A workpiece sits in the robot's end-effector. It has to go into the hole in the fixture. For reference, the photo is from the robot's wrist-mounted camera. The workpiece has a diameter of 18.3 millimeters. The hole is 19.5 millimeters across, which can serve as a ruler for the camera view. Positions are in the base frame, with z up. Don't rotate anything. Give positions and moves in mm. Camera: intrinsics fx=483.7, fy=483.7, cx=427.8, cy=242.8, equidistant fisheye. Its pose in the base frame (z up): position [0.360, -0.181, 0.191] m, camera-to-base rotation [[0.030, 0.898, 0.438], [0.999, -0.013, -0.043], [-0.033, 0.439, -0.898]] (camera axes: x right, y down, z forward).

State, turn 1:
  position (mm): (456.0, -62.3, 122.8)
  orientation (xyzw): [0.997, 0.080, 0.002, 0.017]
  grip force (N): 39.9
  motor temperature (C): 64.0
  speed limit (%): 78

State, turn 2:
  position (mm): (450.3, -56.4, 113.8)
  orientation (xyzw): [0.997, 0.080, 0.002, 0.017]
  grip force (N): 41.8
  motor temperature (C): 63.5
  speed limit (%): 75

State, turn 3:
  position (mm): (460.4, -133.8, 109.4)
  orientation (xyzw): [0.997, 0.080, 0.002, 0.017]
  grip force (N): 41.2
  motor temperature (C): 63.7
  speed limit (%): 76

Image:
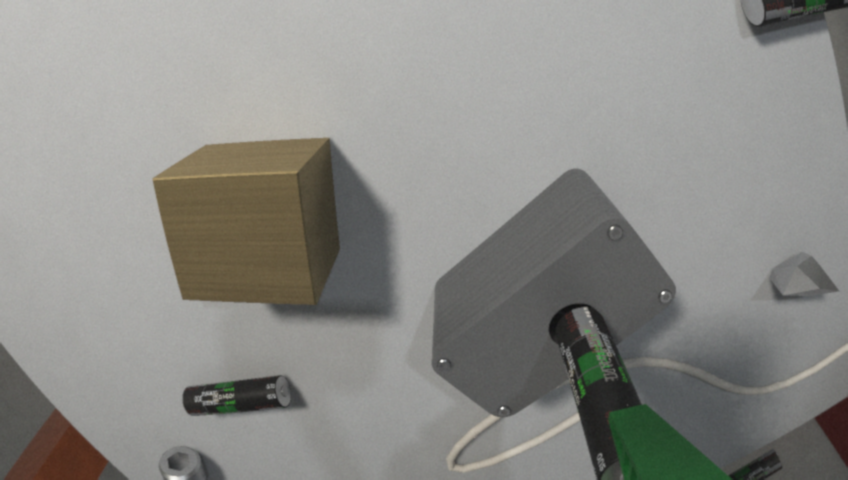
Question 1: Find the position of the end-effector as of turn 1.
(456.0, -62.3, 122.8)

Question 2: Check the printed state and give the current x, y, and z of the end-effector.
(460.4, -133.8, 109.4)

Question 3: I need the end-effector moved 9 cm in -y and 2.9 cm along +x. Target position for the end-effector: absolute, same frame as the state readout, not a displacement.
(489.4, -223.8, 109.4)
